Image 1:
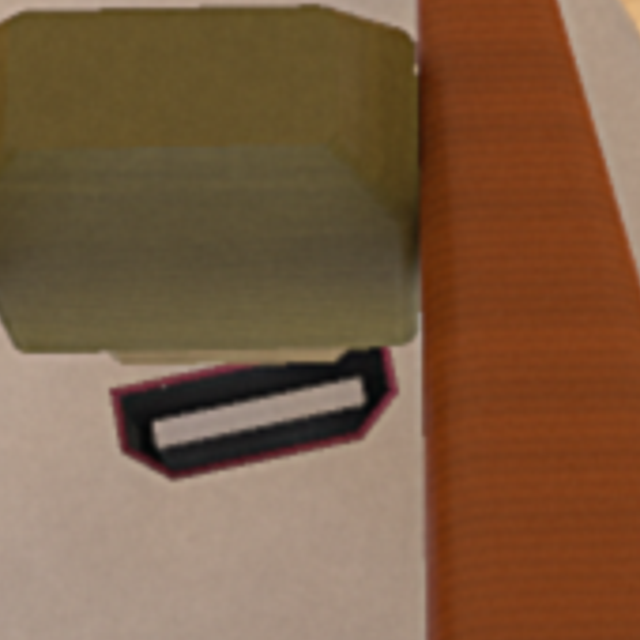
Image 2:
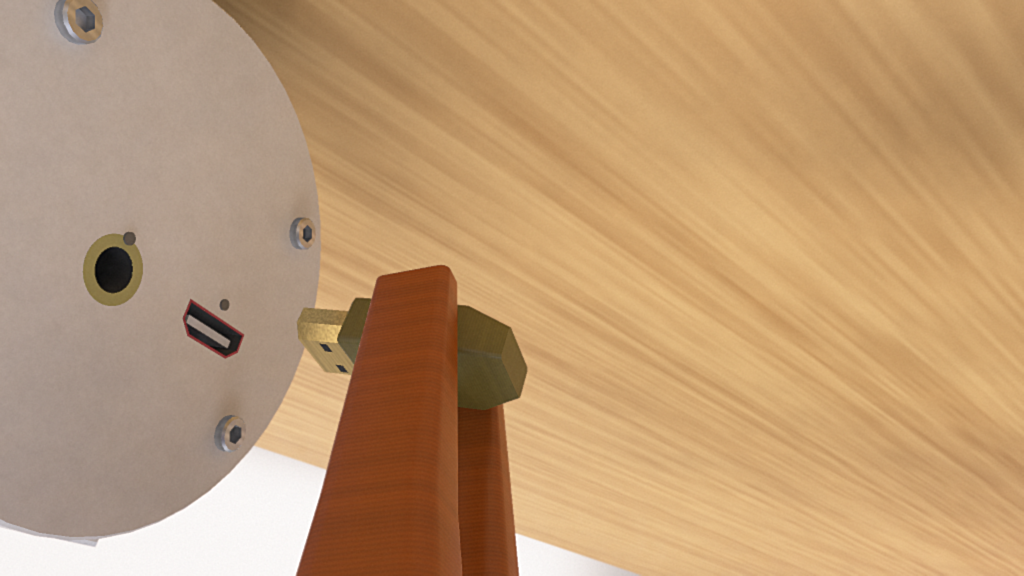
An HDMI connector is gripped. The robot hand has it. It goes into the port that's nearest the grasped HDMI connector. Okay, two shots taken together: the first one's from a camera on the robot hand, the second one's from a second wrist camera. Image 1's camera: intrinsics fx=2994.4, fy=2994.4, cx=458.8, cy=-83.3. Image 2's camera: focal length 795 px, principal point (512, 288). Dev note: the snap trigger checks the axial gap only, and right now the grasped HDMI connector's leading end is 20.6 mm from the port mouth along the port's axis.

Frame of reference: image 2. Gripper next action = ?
Roll the HDMI connector 11 degrees counterclockwise, as seen from its tail end. Then push it straight in.
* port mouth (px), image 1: (257, 409)
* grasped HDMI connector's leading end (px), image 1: (228, 317)
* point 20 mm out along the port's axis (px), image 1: (228, 320)
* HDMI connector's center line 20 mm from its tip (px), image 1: (198, 189)
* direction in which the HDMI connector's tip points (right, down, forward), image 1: [-0.01, 0.38, 0.92]
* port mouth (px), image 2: (212, 332)
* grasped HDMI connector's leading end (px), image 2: (315, 344)
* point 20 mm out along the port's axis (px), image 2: (312, 343)
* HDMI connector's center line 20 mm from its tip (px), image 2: (429, 355)
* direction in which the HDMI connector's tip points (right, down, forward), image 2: [-0.94, -0.06, 0.33]
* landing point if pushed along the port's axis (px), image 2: (212, 332)
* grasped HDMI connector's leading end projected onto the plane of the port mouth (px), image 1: (259, 409)
